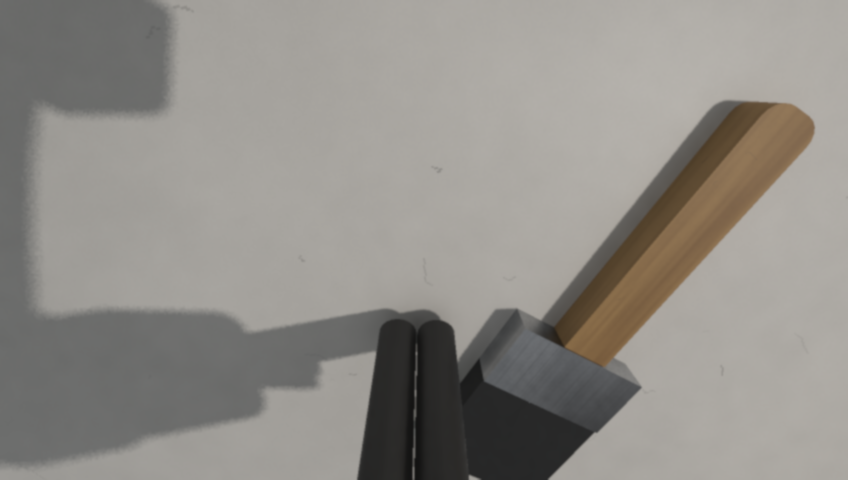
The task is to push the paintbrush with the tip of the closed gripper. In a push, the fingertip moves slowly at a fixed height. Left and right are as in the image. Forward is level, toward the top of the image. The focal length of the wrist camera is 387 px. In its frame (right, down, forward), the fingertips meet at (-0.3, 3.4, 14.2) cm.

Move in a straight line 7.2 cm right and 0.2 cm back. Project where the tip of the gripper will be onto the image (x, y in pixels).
(611, 335)

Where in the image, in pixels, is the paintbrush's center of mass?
(570, 357)

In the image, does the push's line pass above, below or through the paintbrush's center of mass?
Above it

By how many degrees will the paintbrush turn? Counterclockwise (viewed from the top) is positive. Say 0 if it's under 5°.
-18
